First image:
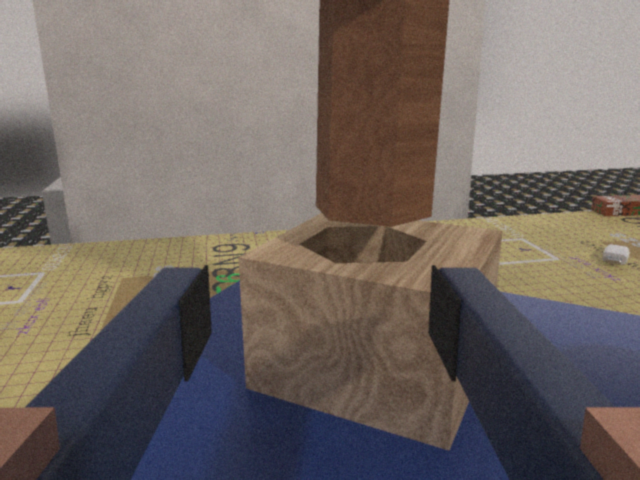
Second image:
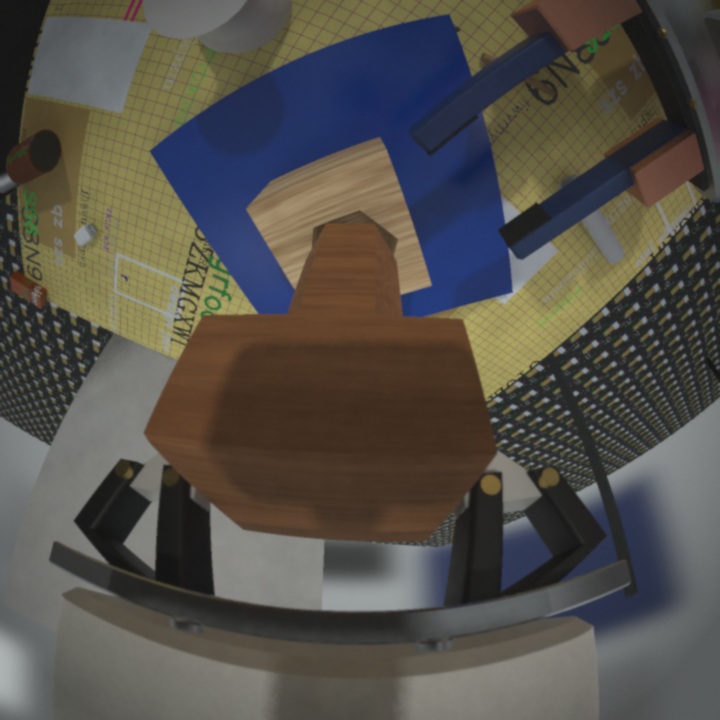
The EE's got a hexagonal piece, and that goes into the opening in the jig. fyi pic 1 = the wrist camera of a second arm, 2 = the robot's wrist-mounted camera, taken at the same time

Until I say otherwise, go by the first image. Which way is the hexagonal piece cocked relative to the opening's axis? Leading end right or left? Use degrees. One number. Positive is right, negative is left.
-1.4

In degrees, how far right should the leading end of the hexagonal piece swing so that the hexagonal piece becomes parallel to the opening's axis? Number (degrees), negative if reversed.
1.4

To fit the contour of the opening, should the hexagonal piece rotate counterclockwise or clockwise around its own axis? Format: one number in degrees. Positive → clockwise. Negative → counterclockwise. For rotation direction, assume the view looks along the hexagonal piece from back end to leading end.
-21.1

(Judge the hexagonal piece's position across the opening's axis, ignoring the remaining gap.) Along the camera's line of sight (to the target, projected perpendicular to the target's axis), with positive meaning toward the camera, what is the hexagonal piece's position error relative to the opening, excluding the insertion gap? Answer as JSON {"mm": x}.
{"mm": 1.9}

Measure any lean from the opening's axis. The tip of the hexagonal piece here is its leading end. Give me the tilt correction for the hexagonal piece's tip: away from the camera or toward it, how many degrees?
Away from the camera, 1.6°

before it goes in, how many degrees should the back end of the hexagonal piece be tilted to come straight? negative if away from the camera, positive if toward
+1.6°

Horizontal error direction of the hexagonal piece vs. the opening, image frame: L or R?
R

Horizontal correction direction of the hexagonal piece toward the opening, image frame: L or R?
L
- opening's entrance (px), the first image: [363, 242]
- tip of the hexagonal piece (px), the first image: [371, 211]
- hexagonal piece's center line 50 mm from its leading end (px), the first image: [379, 55]
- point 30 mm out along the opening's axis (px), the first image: [364, 157]
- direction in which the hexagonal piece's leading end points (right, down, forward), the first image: [-0.02, 0.96, 0.29]
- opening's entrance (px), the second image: [352, 253]
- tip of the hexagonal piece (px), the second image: [350, 259]
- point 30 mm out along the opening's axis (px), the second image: [351, 288]
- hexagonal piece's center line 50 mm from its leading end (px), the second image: [341, 335]
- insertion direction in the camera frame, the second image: [0.00, -0.72, 0.69]
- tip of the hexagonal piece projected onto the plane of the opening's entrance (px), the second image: [351, 247]
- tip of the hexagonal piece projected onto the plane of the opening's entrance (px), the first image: [370, 244]
